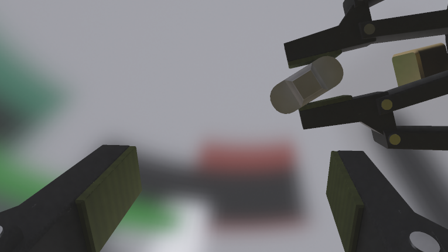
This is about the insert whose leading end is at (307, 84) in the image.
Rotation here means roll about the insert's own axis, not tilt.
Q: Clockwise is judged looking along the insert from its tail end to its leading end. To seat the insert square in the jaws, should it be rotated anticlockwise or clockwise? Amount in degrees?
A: anticlockwise, 19.0°
